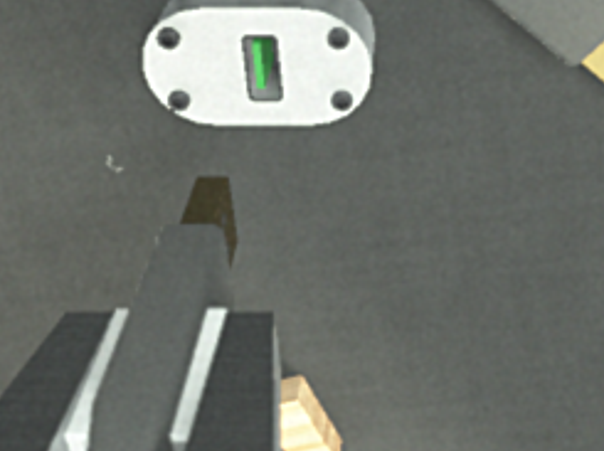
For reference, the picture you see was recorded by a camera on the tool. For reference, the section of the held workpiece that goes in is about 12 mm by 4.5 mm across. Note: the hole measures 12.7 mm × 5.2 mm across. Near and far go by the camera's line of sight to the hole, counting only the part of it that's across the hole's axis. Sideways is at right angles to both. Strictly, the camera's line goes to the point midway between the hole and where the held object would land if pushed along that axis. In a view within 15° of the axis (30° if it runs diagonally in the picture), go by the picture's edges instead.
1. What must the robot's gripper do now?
It's lined up and straight, so slide it straight in.
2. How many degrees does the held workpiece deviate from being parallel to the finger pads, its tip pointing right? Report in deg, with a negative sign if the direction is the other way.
0
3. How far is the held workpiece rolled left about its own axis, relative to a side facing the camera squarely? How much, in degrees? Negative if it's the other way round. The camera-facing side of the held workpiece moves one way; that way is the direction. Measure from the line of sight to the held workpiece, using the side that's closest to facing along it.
20
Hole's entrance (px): (262, 68)
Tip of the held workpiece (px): (218, 209)
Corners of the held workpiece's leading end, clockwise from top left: (196, 174), (229, 174), (238, 241), (207, 241)
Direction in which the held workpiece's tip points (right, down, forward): [0.00, -0.51, 0.86]
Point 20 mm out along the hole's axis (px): (242, 130)
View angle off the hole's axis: 32 degrees
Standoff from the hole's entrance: 39.5 mm
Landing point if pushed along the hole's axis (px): (262, 69)
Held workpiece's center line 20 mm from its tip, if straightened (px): (184, 313)
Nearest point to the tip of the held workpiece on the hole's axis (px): (217, 208)
